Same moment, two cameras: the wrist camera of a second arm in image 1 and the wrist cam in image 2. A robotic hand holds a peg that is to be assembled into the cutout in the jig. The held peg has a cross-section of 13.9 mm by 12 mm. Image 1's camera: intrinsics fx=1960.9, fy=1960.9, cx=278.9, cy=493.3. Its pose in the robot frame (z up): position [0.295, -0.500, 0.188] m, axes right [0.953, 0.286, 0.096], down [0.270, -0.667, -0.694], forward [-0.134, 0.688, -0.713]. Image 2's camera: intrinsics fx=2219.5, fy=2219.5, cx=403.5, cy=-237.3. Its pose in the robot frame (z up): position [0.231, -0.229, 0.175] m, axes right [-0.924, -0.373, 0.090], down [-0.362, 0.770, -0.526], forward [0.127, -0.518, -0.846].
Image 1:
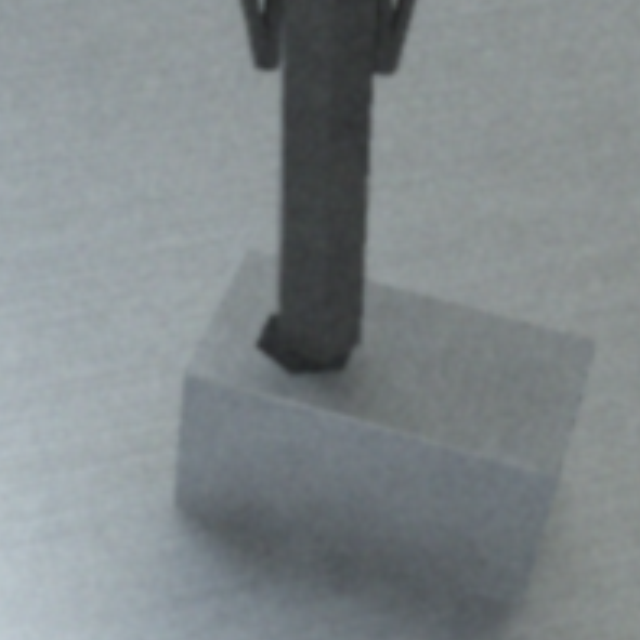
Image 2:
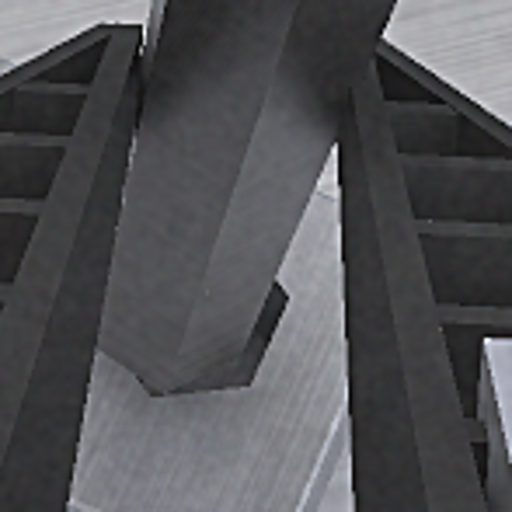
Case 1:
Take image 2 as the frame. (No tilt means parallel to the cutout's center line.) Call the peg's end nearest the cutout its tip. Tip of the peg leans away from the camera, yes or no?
Yes
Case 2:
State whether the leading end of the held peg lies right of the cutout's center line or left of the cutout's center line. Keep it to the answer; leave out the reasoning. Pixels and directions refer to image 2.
Left
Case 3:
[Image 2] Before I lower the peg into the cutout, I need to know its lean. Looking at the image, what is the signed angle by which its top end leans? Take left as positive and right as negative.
-5°
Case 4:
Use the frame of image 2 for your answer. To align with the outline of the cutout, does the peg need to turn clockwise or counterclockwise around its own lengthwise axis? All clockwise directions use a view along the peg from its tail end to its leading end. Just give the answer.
Clockwise
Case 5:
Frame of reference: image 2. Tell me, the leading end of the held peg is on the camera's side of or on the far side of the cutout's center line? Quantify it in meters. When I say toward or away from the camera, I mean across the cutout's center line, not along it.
Camera's side, 0.0006 m
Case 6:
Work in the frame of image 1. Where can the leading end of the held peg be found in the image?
[319, 330]
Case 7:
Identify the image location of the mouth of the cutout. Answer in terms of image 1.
[306, 341]
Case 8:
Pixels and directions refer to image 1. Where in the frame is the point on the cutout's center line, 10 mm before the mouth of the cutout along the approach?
[313, 290]
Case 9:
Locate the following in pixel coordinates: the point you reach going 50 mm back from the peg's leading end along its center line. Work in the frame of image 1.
[327, 33]
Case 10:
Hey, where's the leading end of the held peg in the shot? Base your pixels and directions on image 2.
[170, 308]
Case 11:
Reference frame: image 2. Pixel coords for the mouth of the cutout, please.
[193, 308]
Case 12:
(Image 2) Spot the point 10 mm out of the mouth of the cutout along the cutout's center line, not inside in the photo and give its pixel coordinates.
[194, 267]
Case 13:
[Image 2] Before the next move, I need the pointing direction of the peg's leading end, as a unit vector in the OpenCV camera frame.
[-0.17, 0.48, 0.86]
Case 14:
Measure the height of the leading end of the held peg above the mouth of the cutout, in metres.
0.0016 m
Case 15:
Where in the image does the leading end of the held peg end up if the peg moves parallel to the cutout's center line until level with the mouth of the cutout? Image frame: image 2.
[170, 315]
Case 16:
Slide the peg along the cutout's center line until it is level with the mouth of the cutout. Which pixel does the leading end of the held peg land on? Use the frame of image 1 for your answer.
[318, 339]
